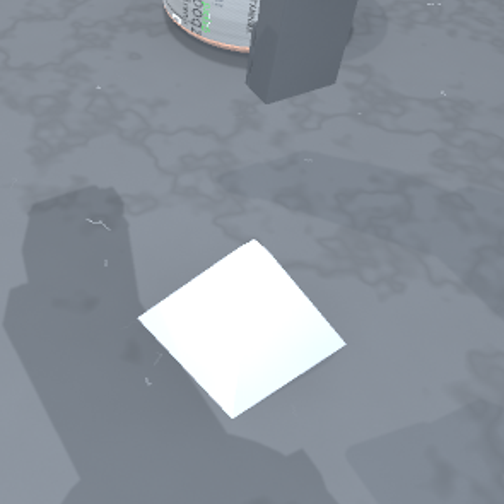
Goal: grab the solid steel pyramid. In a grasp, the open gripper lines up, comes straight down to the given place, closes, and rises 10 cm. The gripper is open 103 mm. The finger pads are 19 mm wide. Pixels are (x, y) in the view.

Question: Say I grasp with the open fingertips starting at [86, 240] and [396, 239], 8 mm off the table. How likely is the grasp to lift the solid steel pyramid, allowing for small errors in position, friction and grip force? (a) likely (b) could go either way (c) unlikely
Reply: c
